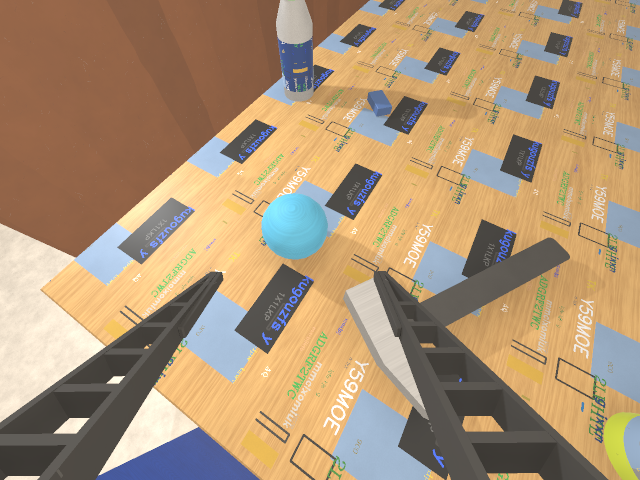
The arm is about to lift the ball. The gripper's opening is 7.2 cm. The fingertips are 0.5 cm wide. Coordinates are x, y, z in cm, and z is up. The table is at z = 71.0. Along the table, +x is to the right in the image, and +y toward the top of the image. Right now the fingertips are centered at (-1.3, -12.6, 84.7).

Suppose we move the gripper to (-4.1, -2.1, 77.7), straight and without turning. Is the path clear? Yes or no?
Yes
